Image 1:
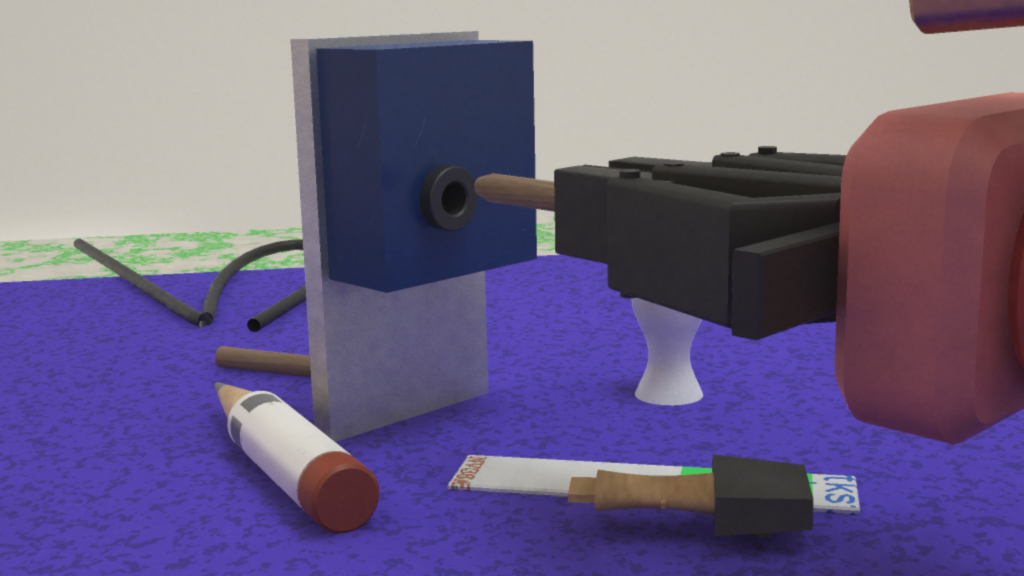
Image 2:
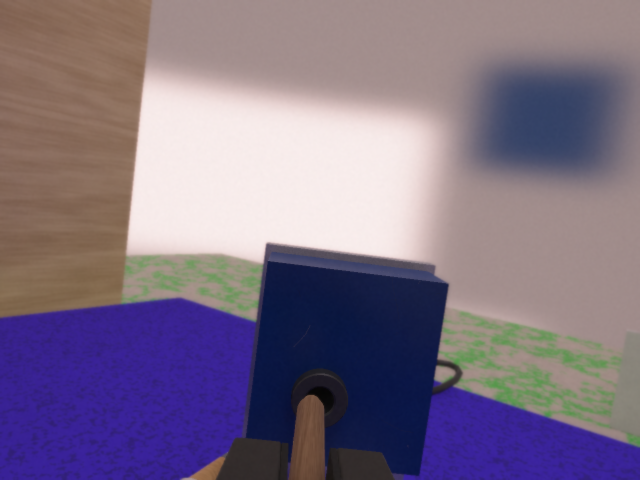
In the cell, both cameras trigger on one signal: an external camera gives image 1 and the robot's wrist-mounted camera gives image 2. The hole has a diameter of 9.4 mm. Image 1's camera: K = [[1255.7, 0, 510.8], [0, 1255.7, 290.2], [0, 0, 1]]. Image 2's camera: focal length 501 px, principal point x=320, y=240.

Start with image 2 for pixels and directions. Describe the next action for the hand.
Swing the gripped workpiece's tail end 3° right, pivoting on its tip. Shift the gripped workpiece 3 mm right and 6 mm away from the camera. Then slide it straight in.
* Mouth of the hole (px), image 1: x=455, y=198
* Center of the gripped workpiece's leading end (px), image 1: x=481, y=186
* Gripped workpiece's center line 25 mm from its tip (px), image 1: x=543, y=195
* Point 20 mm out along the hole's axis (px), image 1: x=504, y=205
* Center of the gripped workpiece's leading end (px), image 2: x=311, y=403
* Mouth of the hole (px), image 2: x=319, y=401
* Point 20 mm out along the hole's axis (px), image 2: x=322, y=430
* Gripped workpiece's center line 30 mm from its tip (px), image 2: x=308, y=455
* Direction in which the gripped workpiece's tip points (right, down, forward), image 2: [0.01, -0.08, 1.00]
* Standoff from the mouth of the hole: 15 mm
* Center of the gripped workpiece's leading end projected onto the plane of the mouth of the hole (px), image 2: x=309, y=383
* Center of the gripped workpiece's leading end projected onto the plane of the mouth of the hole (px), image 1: x=444, y=181
